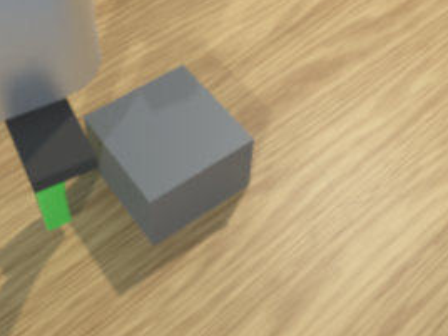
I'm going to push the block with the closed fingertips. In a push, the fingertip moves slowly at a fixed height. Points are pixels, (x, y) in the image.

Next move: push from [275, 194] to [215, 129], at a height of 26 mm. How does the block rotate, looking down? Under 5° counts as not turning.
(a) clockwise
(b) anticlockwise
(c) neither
b
